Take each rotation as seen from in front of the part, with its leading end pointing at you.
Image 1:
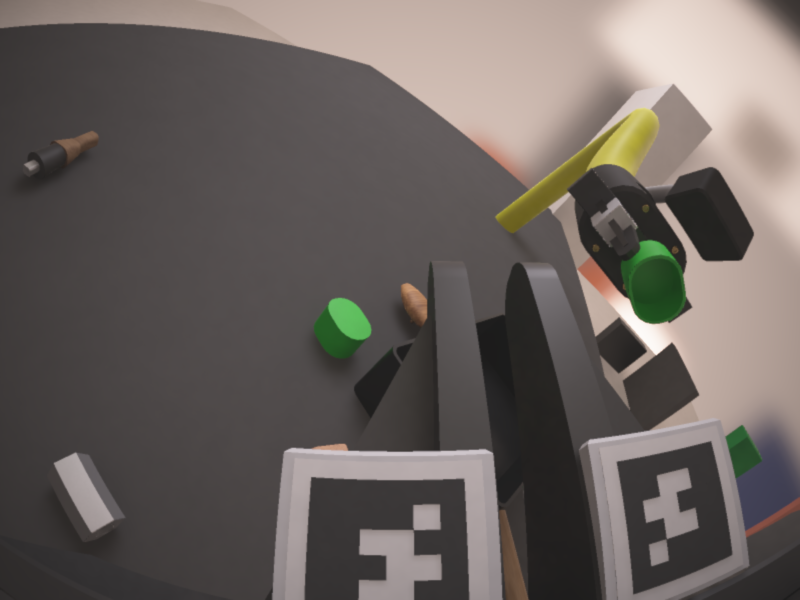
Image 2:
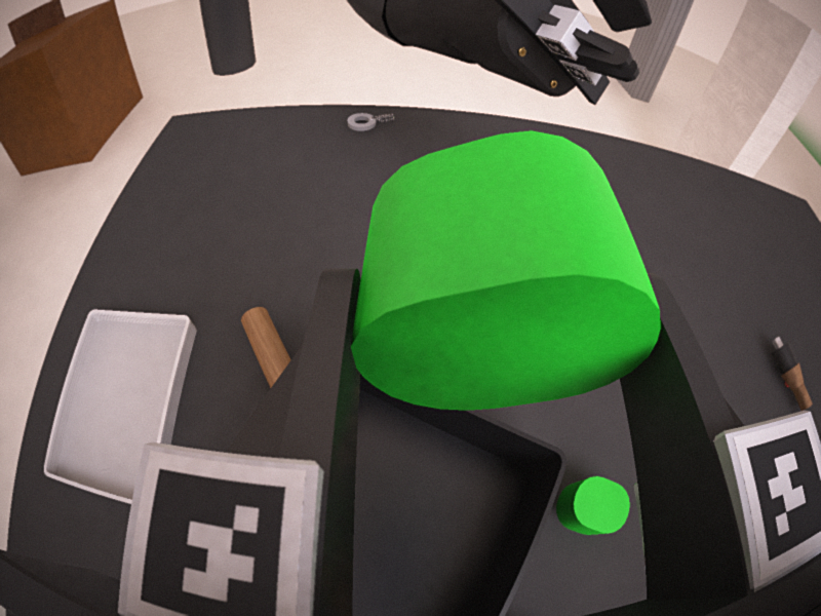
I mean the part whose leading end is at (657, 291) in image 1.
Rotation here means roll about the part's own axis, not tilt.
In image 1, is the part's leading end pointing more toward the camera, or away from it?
toward

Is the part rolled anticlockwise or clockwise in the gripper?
clockwise

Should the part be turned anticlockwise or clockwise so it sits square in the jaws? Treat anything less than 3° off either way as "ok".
anticlockwise
